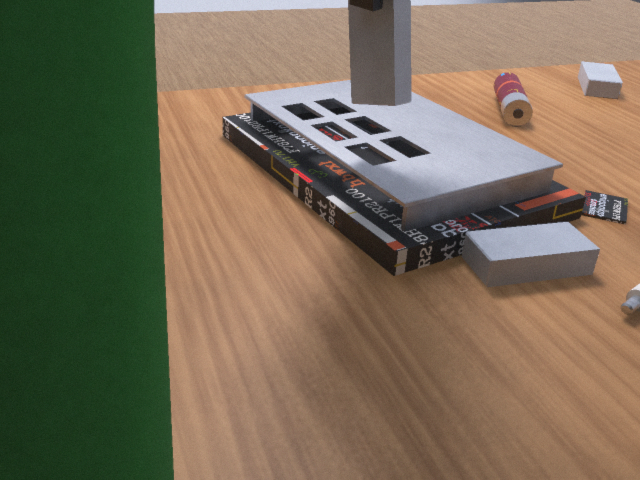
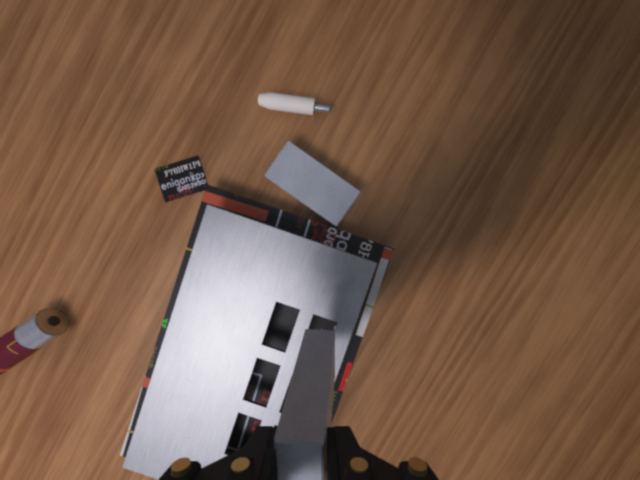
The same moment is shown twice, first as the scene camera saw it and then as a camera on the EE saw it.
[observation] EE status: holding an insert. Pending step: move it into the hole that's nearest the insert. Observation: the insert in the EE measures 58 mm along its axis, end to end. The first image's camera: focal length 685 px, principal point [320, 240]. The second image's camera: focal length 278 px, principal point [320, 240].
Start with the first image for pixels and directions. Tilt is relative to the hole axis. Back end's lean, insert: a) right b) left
b
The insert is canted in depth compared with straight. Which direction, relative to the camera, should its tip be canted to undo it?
Away from the camera
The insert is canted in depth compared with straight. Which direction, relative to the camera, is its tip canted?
Toward the camera
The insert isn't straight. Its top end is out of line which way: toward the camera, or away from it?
away
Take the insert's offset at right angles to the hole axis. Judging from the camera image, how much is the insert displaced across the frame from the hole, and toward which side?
3.6 mm toward the right
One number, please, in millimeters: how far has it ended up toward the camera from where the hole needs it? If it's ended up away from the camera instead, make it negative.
+4.7 mm
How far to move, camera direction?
4.7 mm away from the camera.
